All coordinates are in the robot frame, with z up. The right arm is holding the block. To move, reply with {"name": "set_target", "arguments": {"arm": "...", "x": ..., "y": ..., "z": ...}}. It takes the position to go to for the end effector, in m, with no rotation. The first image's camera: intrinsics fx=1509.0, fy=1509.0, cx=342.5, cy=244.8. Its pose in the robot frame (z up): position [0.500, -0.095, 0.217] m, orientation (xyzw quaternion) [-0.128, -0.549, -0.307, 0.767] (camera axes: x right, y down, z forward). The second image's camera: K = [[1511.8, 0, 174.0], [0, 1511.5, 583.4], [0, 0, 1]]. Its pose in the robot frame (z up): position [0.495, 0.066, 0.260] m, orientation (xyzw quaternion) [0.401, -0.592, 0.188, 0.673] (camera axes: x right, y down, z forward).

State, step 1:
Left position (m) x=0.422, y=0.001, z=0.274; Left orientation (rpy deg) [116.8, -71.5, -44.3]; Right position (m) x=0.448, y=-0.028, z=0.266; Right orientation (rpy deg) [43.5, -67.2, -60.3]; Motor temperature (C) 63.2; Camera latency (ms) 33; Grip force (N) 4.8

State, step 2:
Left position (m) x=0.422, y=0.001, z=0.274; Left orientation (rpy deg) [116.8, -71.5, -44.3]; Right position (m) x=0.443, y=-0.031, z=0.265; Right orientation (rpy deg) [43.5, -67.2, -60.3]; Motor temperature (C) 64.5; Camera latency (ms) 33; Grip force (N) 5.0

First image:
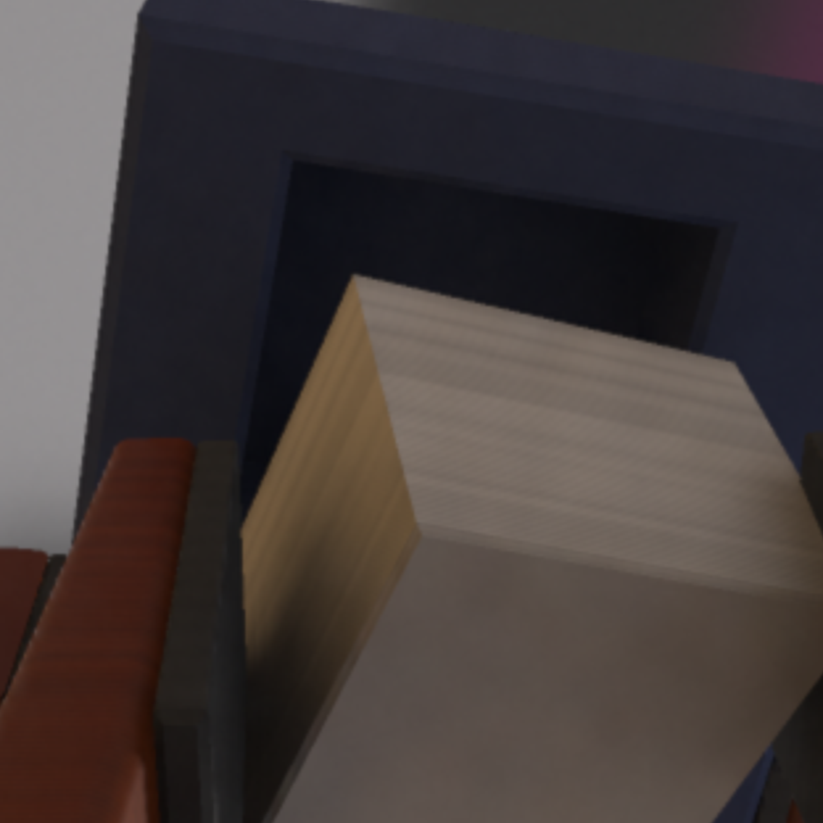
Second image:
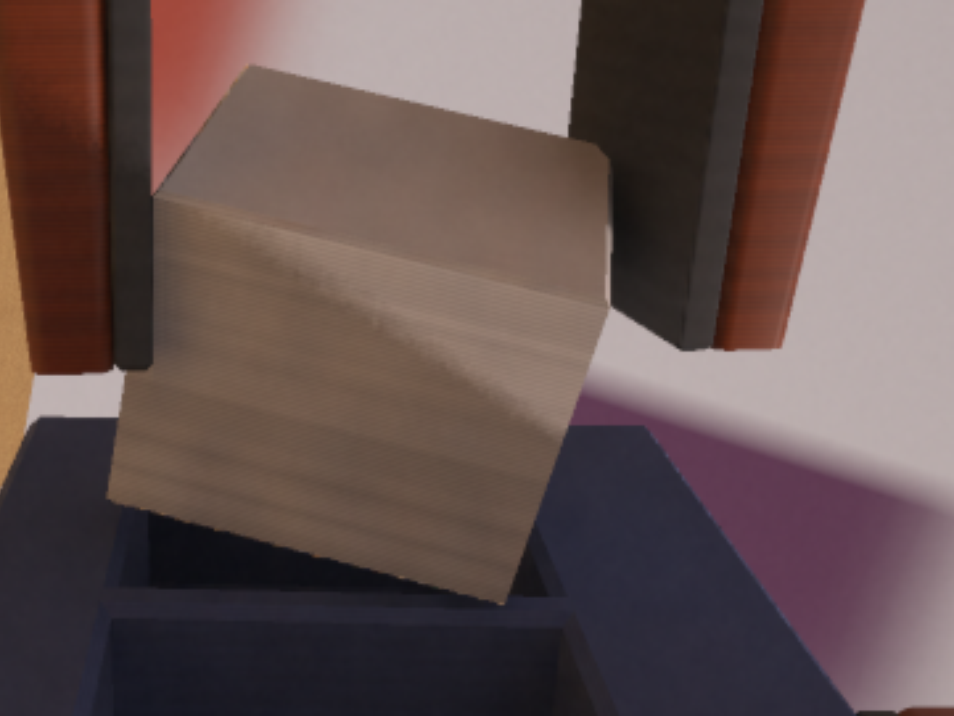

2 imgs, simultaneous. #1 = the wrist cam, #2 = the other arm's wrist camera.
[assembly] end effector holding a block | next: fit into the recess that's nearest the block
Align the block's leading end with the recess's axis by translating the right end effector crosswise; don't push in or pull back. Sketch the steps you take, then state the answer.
Now at x=0.443, y=-0.031, z=0.265
Move by x=-0.001, y=-0.003, z=-0.001
x: 0.443 - 0.001 = 0.442
y: -0.031 - 0.003 = -0.034
z: 0.265 - 0.001 = 0.264
=> {"name": "set_target", "arguments": {"arm": "right", "x": 0.442, "y": -0.034, "z": 0.264}}
